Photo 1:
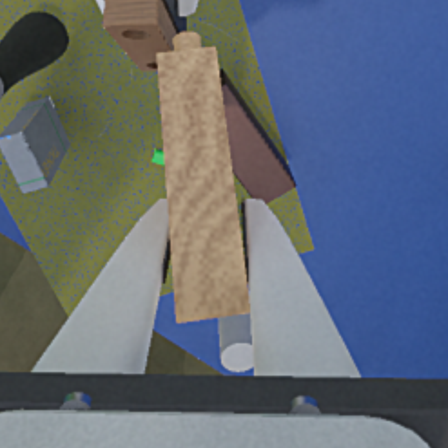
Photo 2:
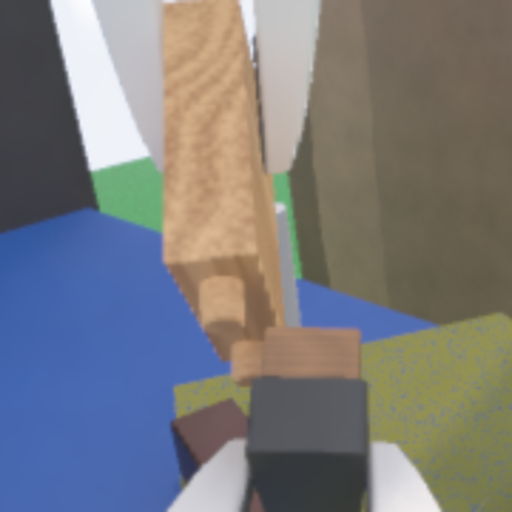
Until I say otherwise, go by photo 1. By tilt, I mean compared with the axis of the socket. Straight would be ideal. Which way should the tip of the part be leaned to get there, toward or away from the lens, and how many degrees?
Toward the lens, 7.3°
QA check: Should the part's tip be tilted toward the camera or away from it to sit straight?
The tip should be tilted 7.3° toward the camera.
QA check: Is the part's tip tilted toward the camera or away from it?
The tip is tilted 7.3° away from the camera.
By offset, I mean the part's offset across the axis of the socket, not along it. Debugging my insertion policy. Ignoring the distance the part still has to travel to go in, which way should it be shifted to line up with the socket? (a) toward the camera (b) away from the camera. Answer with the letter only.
b
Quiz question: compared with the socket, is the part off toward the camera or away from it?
Toward it
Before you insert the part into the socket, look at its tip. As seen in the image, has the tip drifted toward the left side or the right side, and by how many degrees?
The left side, 6.8 degrees
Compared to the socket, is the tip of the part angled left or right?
Left.
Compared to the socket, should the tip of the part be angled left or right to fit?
Right.
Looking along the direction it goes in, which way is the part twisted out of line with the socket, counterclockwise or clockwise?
It's twisted 2.8° clockwise out of line.
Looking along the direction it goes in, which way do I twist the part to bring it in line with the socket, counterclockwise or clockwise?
Twist it 2.8° counterclockwise.
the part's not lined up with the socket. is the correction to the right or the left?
to the left
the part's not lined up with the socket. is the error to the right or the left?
to the right
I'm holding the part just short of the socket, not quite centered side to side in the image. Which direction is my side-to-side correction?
Leftward.
